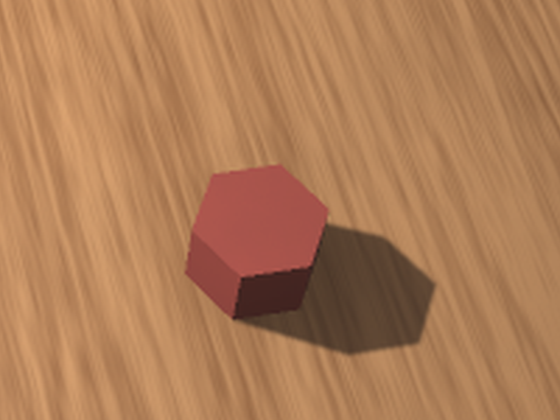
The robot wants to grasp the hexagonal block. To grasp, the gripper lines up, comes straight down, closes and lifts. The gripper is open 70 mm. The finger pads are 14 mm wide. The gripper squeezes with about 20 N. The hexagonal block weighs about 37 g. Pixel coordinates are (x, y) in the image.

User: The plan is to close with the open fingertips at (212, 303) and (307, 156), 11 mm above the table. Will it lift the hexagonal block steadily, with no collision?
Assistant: Yes
